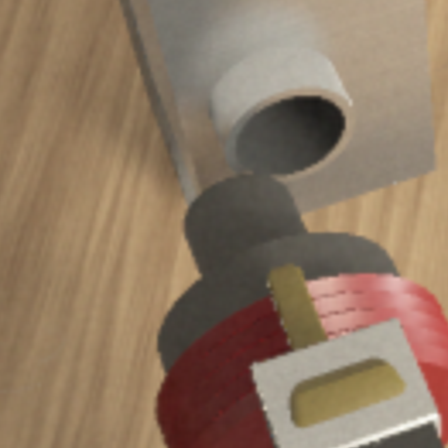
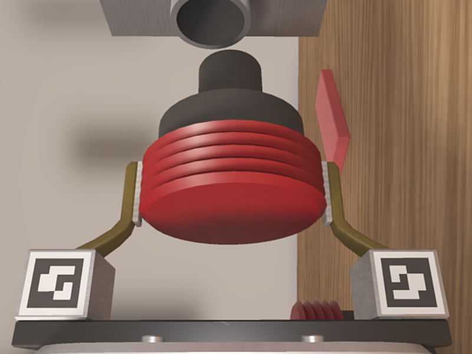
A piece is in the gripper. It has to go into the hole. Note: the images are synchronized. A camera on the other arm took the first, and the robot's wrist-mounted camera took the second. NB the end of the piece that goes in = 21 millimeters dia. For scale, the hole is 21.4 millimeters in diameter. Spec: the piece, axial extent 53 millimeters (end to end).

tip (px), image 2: [230, 70]
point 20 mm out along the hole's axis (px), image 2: [209, 73]
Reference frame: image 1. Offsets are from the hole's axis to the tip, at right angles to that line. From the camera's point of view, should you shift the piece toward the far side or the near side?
The near side
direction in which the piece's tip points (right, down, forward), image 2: [-0.02, -0.90, 0.44]
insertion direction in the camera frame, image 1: [-0.35, -0.78, 0.52]
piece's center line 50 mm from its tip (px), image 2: [232, 208]
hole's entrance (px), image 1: [290, 136]
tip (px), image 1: [235, 210]
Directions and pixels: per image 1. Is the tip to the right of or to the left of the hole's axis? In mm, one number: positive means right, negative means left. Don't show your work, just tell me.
-14
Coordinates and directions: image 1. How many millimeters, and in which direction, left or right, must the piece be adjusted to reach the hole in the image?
14 mm, right
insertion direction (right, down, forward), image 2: [0.00, -0.91, 0.42]
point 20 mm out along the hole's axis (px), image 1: [325, 217]
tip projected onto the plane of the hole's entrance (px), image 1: [224, 180]
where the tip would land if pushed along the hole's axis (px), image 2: [230, 52]
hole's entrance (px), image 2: [210, 22]
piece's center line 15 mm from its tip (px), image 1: [261, 272]
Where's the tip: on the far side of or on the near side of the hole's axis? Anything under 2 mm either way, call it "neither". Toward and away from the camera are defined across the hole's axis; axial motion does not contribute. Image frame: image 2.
far side
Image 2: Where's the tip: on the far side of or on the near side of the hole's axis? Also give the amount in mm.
far side, 14 mm
